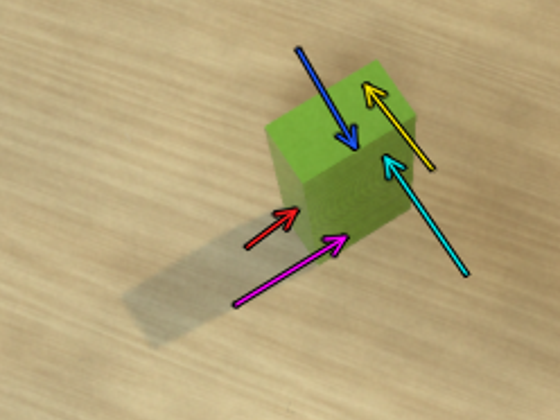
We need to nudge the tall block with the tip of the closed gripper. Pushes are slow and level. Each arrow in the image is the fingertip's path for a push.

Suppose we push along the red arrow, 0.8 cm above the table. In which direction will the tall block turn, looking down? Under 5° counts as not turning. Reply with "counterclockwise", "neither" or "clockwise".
clockwise
